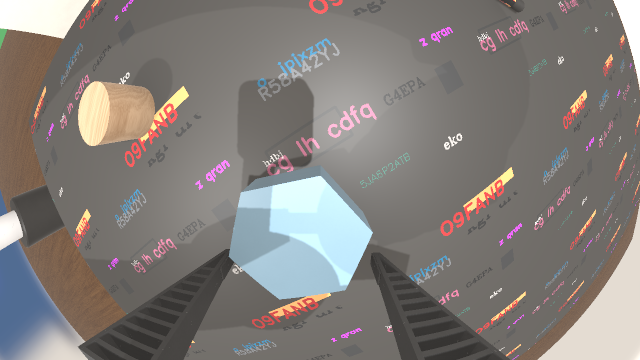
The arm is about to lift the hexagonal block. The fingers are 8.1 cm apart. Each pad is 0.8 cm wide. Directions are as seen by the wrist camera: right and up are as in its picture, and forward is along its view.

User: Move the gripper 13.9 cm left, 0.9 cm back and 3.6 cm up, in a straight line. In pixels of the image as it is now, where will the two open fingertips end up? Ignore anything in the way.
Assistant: (85, 191) and (147, 195)

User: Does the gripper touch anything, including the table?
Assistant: Yes.

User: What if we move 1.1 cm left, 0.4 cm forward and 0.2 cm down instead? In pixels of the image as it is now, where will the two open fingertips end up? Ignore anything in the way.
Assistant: (221, 254) and (351, 259)
